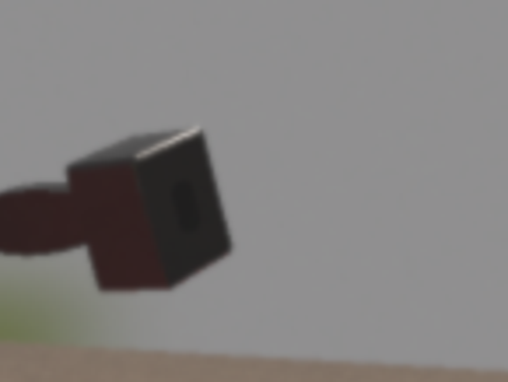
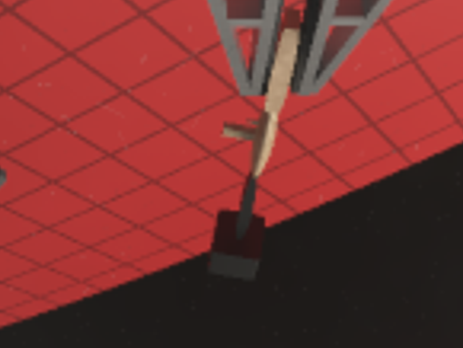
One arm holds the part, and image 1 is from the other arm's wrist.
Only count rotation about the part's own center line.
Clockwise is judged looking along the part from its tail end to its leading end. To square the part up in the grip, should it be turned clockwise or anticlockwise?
anticlockwise
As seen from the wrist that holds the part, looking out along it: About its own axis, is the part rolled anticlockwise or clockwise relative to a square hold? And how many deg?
12 degrees clockwise
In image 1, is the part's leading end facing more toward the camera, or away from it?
toward
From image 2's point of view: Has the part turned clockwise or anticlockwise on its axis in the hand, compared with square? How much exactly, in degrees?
12 degrees clockwise
